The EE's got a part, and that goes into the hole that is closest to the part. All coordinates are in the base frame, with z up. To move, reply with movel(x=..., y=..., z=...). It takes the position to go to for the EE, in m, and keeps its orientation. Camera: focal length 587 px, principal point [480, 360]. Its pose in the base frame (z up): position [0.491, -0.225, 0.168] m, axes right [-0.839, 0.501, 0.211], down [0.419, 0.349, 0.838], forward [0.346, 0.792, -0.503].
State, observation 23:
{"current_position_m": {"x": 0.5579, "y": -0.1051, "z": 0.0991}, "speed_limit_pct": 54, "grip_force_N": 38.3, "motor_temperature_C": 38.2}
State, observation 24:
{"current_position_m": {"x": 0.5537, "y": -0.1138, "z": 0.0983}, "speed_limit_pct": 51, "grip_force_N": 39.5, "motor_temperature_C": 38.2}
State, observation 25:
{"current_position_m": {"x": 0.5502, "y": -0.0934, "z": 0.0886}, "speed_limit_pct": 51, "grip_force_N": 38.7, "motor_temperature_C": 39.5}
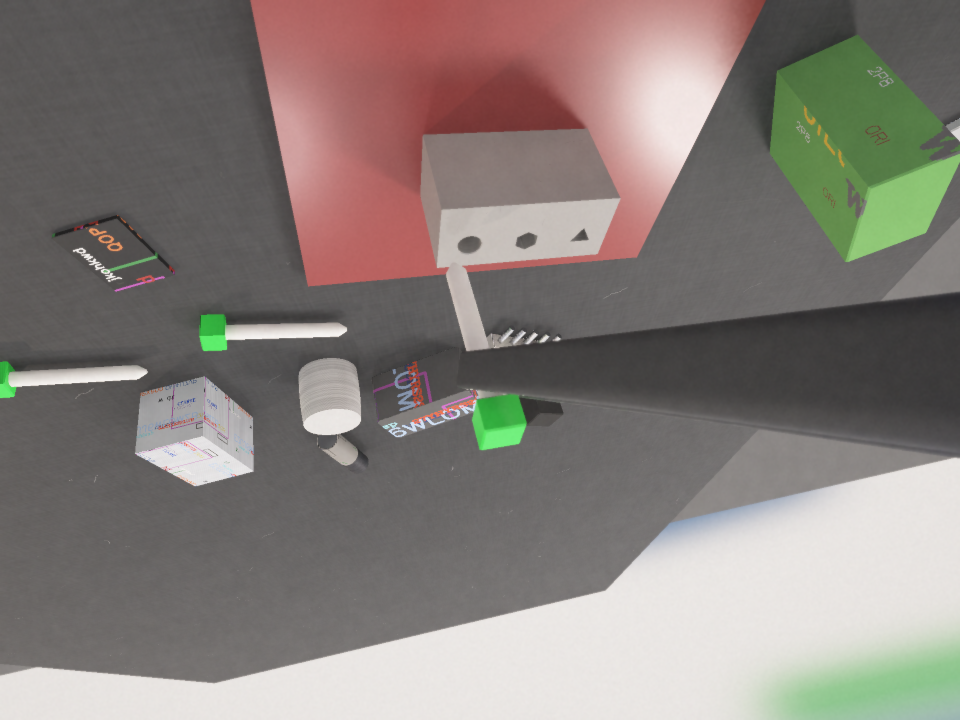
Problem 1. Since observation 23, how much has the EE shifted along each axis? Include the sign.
{"x": -0.0077, "y": 0.0117, "z": -0.0105}
